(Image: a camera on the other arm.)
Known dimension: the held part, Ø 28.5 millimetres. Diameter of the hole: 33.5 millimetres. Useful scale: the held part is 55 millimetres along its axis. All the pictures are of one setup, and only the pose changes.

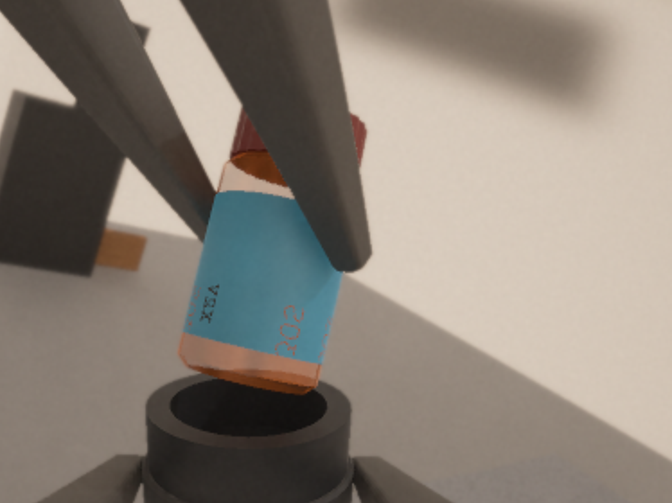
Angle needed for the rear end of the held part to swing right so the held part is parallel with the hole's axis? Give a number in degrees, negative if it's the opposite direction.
-13
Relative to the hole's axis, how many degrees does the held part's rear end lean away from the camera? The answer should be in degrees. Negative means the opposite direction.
16

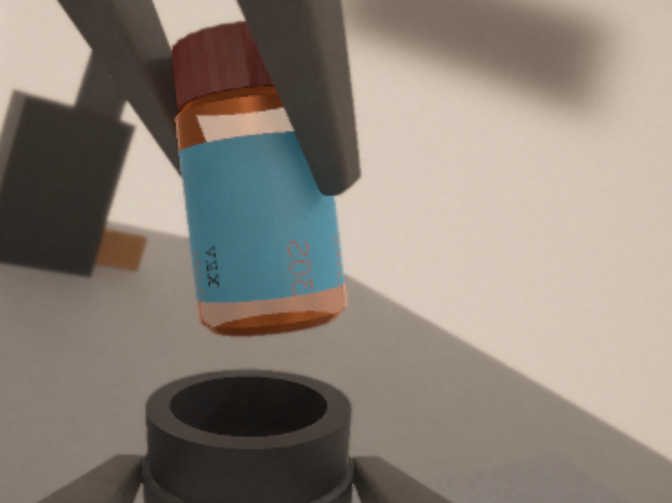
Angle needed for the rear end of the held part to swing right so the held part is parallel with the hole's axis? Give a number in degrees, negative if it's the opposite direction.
7
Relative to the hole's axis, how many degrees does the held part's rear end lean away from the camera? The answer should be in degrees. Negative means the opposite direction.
6

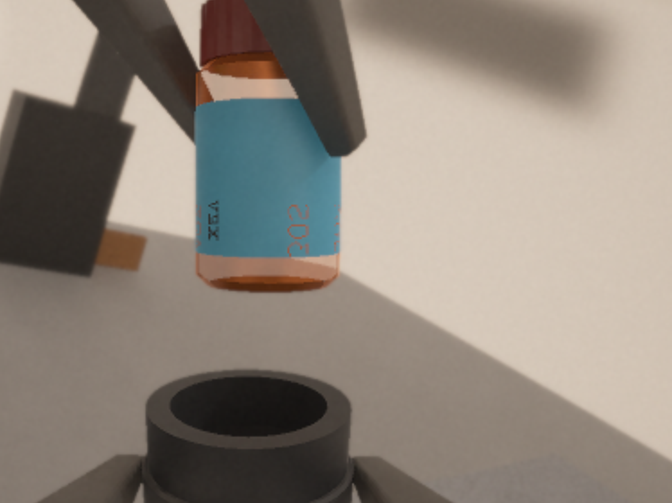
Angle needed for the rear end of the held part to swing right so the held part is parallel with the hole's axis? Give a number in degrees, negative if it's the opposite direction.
0
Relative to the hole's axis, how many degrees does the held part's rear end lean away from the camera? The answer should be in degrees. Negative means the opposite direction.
3

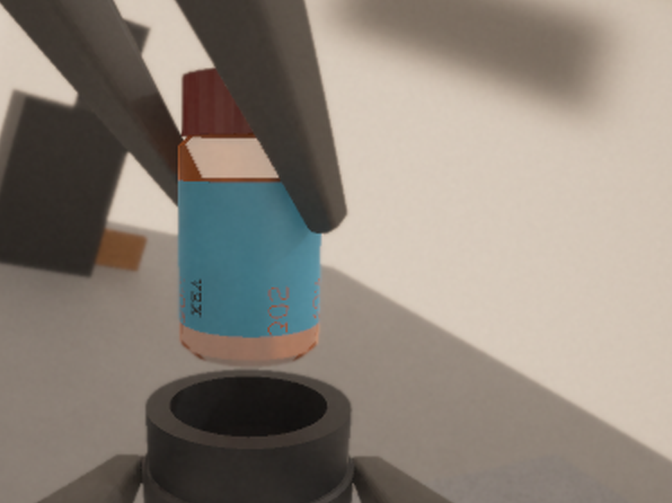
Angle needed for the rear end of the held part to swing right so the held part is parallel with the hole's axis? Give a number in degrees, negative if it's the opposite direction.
0
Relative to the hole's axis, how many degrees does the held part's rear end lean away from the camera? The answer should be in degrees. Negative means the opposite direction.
0

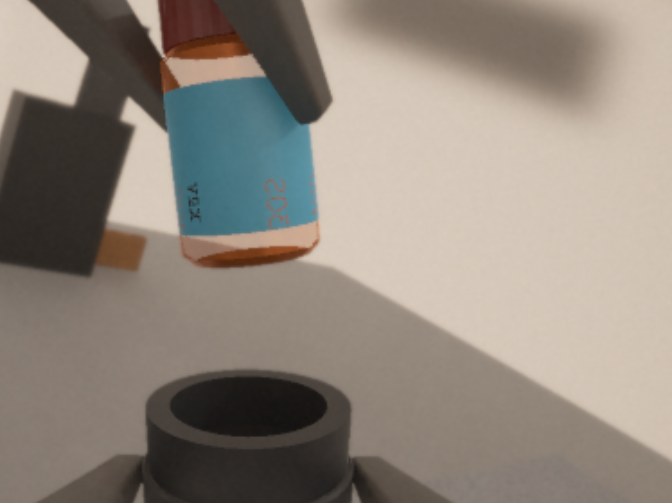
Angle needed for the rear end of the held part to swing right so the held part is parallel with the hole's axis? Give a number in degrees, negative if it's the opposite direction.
6
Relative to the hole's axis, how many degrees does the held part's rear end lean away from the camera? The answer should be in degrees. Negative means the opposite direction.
0

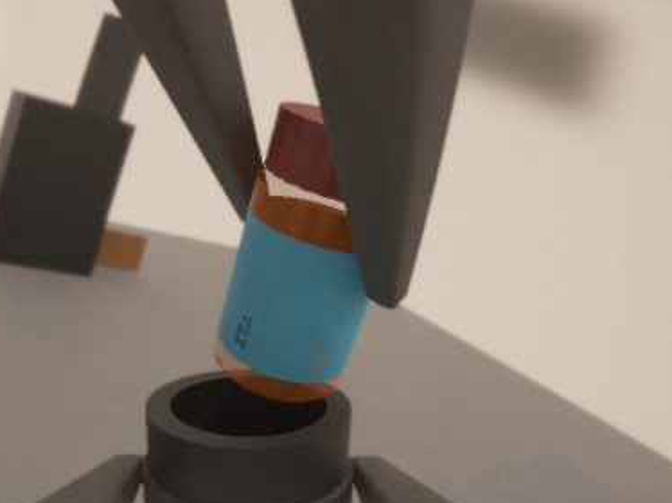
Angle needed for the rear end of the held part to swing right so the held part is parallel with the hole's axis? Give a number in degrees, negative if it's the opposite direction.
-14
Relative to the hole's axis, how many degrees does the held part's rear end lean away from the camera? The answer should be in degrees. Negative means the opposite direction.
-13

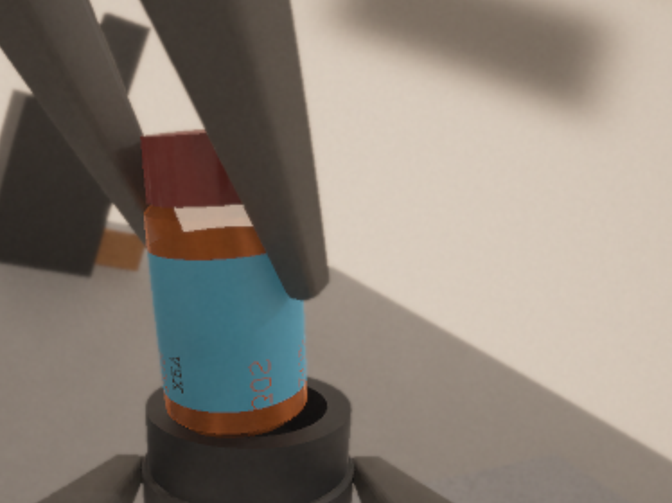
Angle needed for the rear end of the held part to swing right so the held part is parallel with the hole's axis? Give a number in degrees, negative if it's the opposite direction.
4
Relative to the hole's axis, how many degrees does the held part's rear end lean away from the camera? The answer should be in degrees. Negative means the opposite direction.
-5

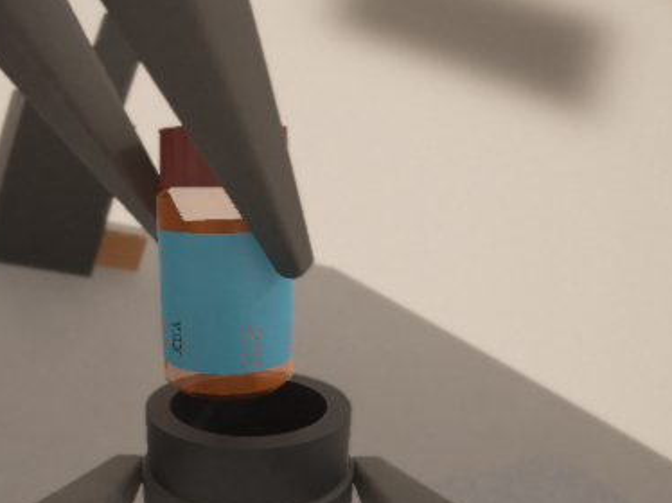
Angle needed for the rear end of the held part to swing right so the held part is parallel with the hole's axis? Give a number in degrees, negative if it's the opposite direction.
1
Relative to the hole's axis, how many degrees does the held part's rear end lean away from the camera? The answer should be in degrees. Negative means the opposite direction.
0
